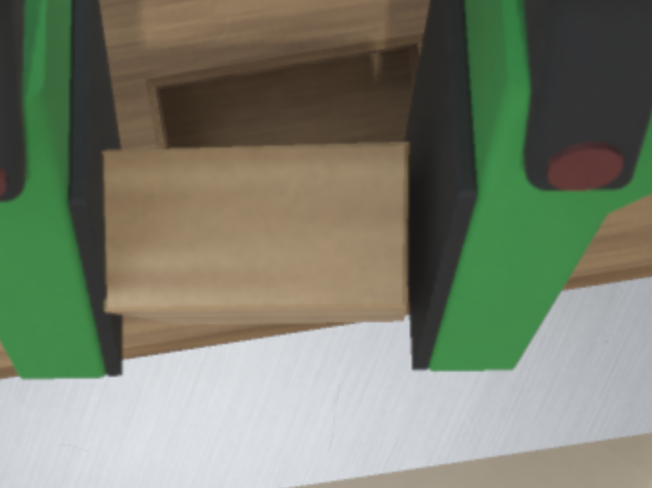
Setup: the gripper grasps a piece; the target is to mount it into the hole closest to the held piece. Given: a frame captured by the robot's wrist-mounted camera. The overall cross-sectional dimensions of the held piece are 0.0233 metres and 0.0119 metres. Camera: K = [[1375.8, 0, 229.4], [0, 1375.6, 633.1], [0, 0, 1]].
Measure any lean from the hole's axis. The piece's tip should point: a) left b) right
a
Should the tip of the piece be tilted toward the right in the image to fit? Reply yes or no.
no
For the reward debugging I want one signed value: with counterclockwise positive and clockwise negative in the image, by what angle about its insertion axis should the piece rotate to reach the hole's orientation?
8°
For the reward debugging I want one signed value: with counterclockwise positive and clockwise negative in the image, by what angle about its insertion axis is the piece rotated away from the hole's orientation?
-8°
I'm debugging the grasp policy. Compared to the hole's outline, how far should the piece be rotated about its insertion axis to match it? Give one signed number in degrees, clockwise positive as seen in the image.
-8°
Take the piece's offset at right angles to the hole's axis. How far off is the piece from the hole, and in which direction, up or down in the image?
11.3 mm down
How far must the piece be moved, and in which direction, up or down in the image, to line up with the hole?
11.3 mm up
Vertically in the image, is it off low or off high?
Low
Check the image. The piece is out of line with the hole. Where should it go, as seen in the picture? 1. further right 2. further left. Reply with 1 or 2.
1
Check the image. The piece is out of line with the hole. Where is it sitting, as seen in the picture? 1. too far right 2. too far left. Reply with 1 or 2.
2
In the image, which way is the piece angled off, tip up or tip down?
Tip down
